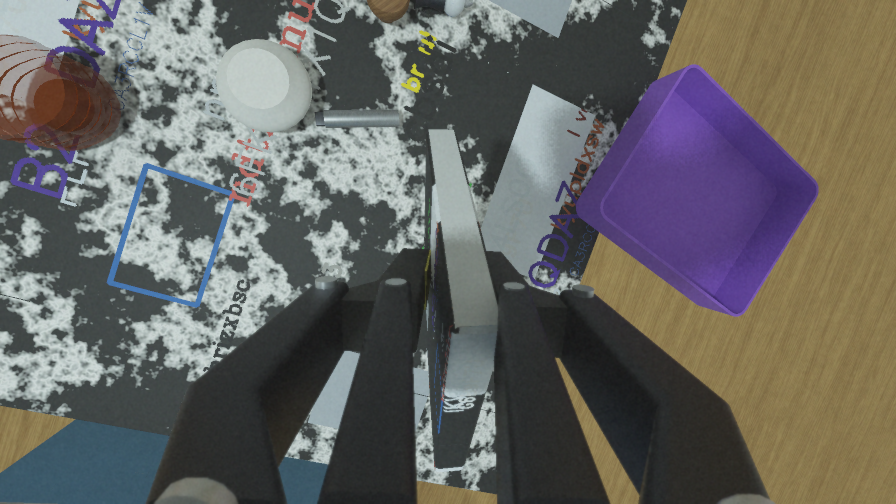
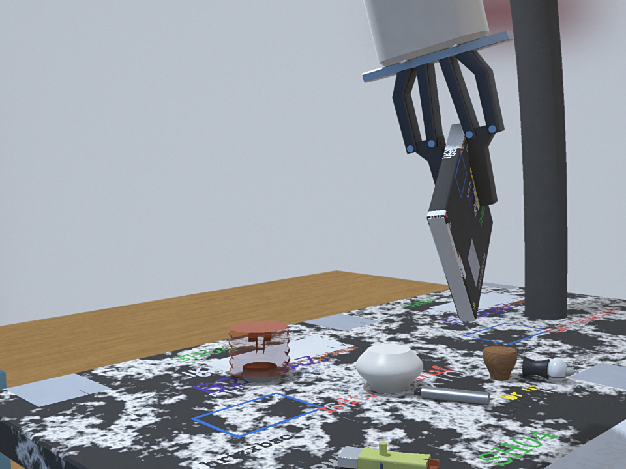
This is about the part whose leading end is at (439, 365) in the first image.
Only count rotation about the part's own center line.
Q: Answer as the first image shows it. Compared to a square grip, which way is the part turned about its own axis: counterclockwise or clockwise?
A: counterclockwise

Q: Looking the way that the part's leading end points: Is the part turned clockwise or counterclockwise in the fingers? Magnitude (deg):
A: 7° counterclockwise
